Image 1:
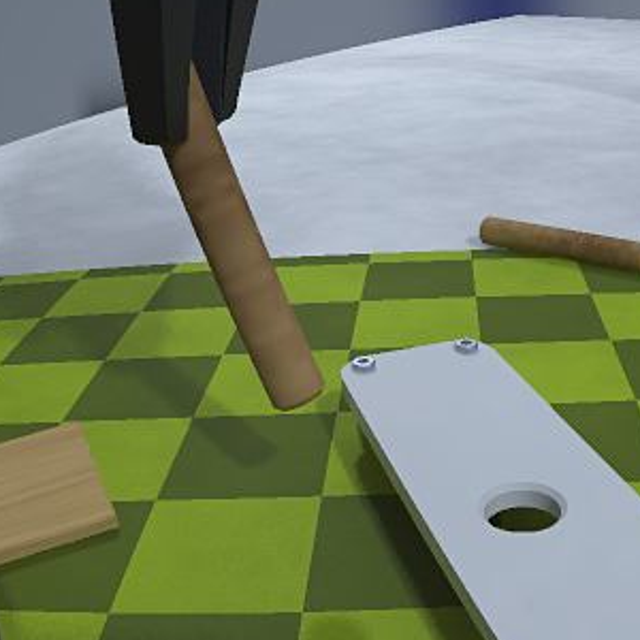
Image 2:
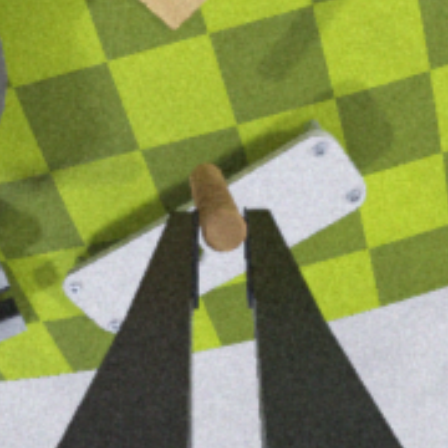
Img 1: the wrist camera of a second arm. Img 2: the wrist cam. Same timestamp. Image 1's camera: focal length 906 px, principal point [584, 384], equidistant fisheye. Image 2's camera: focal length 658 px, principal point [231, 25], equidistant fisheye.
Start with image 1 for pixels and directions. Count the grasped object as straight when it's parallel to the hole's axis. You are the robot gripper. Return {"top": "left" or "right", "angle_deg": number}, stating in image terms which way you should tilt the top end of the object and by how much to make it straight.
{"top": "right", "angle_deg": 19}
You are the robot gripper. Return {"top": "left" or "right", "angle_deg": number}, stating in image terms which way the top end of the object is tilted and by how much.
{"top": "left", "angle_deg": 19}
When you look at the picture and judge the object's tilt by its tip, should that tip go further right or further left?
The tip should go further left.
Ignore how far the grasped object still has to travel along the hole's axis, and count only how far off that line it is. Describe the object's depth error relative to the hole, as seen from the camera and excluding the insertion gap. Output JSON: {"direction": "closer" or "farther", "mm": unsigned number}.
{"direction": "farther", "mm": 19.7}
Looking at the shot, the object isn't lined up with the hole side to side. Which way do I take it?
Right
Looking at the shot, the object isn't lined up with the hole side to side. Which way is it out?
Left
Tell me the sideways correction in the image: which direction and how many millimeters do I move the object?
Right, 35.3 mm
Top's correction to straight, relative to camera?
10° toward the camera.
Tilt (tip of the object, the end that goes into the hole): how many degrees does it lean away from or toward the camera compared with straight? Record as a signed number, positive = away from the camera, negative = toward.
-10°
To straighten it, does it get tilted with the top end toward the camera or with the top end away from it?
Top toward
